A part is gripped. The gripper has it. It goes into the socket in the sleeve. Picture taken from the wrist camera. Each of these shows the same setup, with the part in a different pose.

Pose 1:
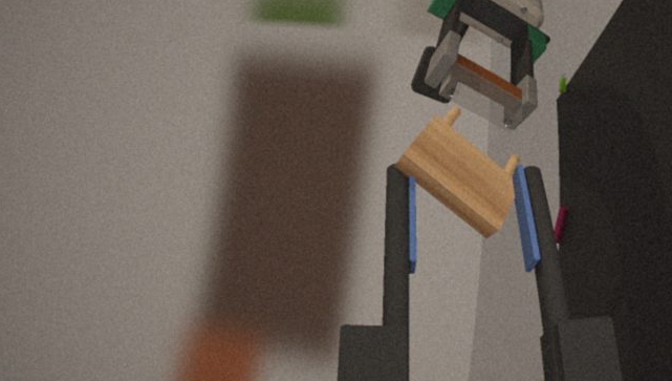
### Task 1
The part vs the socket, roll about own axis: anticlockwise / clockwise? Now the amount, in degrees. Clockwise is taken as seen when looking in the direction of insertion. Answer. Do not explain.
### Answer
1° anticlockwise
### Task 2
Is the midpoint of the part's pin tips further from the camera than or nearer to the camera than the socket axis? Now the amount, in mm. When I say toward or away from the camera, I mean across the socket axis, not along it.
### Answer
11.8 mm nearer
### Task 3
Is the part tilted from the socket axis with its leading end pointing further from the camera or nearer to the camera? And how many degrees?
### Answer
9° further
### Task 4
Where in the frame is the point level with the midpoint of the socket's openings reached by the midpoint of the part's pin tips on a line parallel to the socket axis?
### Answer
[490, 88]
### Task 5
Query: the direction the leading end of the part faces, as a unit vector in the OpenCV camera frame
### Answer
[0.47, -0.60, 0.65]

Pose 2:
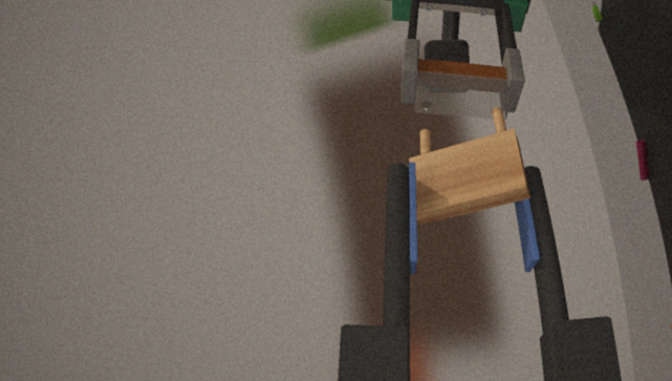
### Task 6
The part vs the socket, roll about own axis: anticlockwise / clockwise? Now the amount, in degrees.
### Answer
26° anticlockwise
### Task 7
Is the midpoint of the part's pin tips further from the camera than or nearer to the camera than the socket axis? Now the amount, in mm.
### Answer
6.9 mm nearer
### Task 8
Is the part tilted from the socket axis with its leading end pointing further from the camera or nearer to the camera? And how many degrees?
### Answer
3° further
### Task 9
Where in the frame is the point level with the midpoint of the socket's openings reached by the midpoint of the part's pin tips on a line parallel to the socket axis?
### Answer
[460, 97]
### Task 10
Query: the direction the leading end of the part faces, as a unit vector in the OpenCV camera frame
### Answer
[0.00, -0.80, 0.60]

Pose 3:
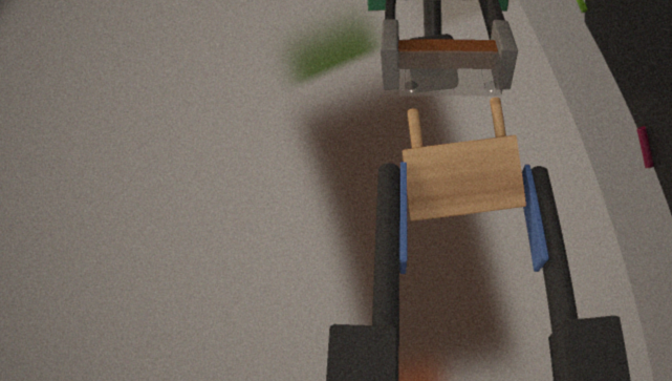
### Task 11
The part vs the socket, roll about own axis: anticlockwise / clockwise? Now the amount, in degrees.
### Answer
10° anticlockwise
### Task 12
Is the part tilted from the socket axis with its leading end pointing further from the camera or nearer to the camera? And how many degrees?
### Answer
33° nearer
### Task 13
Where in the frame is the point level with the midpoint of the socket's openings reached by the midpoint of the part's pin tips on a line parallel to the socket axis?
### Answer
[451, 86]
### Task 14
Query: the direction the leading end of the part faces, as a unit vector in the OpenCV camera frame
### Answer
[-0.12, -0.99, 0.08]

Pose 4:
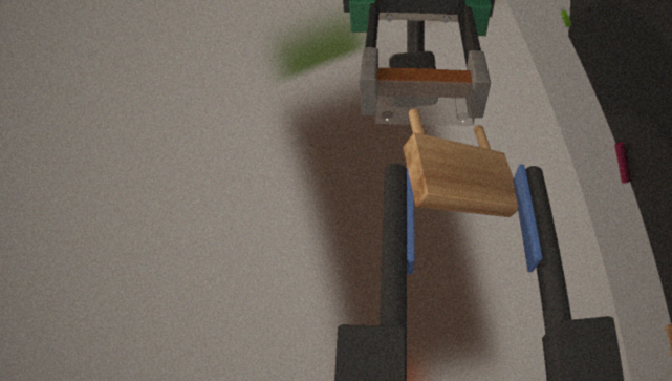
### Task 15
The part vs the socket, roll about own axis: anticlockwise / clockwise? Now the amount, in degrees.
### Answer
25° clockwise
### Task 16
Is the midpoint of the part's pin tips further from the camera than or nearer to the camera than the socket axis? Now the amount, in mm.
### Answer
1.4 mm nearer
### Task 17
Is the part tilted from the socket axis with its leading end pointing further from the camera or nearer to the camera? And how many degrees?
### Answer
3° nearer
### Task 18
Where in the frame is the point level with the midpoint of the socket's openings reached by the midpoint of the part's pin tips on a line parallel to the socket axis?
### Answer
[446, 112]
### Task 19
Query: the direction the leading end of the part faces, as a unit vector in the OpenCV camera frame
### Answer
[-0.16, -0.81, 0.56]

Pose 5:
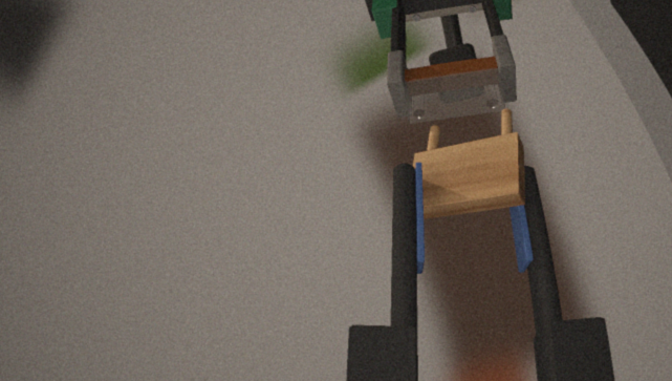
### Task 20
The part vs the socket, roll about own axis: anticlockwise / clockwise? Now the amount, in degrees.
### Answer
16° anticlockwise
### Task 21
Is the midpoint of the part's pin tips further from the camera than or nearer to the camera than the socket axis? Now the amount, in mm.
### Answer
0.3 mm nearer
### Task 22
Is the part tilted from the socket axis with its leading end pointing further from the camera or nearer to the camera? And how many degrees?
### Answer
1° nearer
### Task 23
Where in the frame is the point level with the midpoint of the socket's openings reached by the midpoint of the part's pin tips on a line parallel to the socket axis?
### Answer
[468, 106]
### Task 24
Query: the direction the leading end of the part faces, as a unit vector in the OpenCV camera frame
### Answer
[0.15, -0.82, 0.55]

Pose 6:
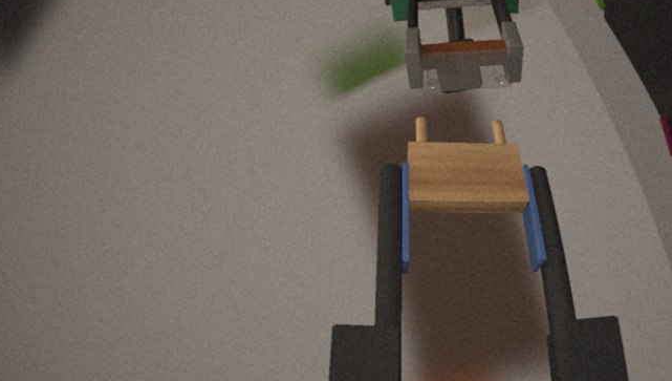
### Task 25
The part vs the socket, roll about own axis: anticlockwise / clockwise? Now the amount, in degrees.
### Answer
9° clockwise
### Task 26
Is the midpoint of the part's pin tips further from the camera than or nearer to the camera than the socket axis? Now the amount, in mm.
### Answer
1.9 mm nearer
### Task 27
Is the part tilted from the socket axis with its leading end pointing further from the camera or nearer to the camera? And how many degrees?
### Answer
2° nearer
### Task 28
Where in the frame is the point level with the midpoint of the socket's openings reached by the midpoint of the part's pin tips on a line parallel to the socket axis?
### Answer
[455, 79]
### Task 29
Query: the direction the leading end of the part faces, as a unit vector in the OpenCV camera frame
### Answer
[0.00, -0.80, 0.60]

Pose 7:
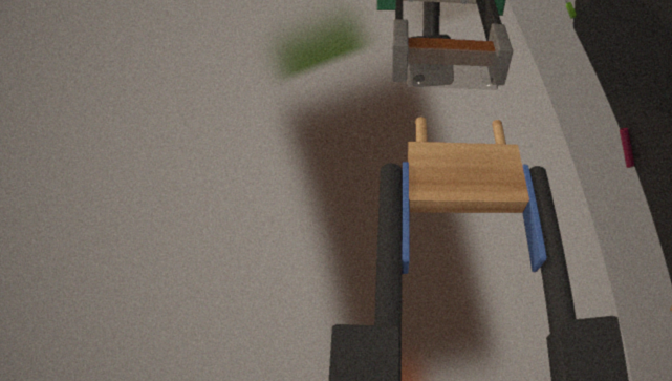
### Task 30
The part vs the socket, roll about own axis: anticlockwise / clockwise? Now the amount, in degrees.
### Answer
0°
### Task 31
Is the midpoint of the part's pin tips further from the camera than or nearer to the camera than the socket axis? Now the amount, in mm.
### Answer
0.0 mm
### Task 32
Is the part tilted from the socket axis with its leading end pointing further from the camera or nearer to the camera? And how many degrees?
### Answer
0°
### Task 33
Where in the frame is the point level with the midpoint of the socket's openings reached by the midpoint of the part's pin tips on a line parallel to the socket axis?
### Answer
[454, 79]
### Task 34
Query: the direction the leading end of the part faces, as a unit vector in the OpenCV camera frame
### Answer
[0.00, -0.80, 0.60]

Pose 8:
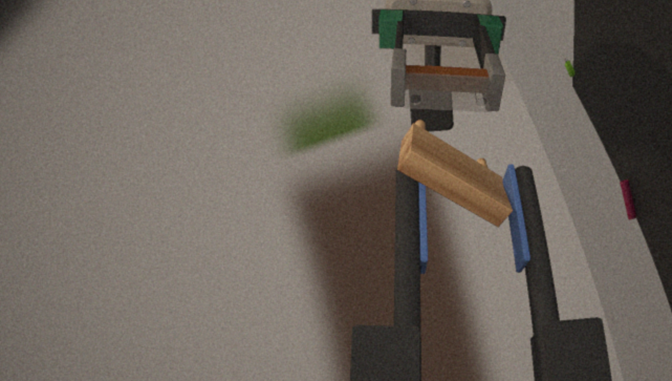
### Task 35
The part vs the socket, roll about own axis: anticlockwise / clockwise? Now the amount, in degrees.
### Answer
29° clockwise
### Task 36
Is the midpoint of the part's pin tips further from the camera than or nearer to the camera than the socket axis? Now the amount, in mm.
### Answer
3.5 mm further
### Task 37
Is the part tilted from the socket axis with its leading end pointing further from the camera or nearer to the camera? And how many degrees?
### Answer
15° further
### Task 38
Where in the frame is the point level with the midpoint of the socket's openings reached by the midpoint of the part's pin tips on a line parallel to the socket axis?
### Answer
[447, 107]
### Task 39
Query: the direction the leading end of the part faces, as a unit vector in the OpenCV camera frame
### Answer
[0.06, -0.46, 0.89]
